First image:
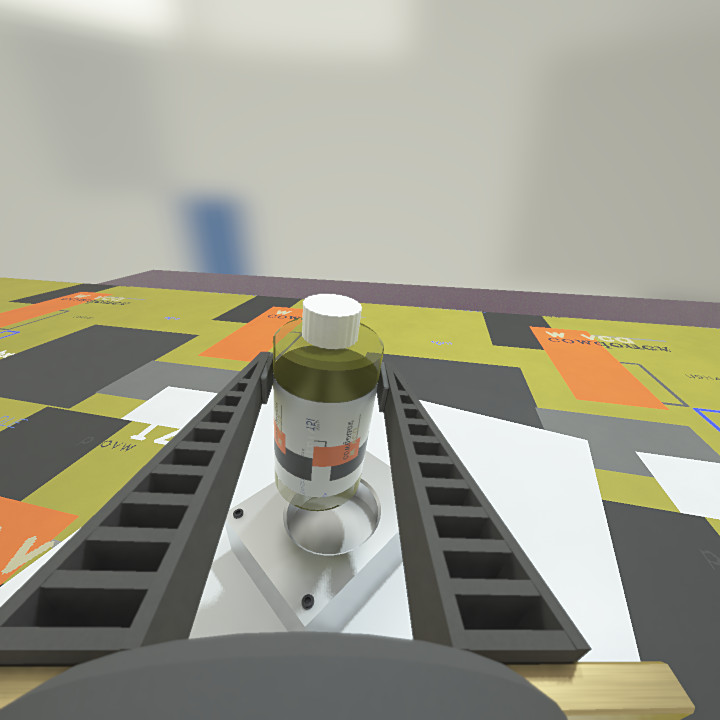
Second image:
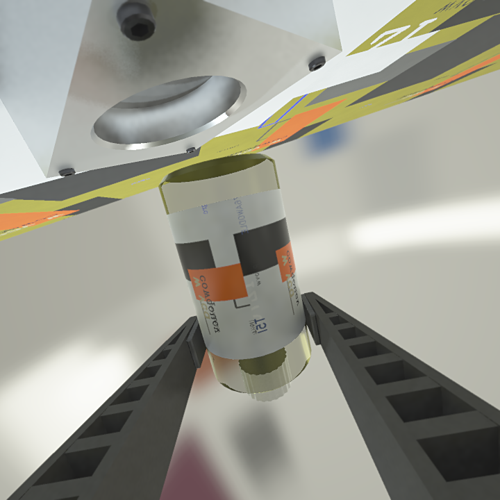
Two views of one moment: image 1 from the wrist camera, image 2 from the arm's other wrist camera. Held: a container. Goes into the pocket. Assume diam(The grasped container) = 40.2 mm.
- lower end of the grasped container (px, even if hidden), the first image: [318, 475]
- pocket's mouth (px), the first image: [332, 508]
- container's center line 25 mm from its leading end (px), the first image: [321, 436]
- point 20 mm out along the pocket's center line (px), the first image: [331, 477]
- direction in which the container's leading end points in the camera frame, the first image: [-0.12, 0.85, 0.51]
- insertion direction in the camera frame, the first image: [0.00, 0.90, 0.44]
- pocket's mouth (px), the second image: [174, 120]
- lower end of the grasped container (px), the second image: [216, 169]
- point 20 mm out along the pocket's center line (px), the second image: [200, 184]
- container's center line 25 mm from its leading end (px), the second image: [233, 239]
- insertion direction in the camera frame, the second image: [-0.33, -0.90, -0.27]
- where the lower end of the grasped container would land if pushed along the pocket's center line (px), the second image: [196, 116]
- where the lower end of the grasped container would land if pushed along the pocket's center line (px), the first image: [320, 501]
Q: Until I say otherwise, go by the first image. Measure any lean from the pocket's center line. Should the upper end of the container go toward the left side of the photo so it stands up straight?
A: Yes
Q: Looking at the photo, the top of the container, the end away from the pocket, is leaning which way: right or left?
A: right
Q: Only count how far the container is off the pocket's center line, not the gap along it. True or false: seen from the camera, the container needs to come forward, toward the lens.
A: True
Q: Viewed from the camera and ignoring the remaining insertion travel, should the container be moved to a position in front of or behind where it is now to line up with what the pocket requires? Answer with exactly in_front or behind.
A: in_front
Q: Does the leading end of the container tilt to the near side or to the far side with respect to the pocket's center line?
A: far side
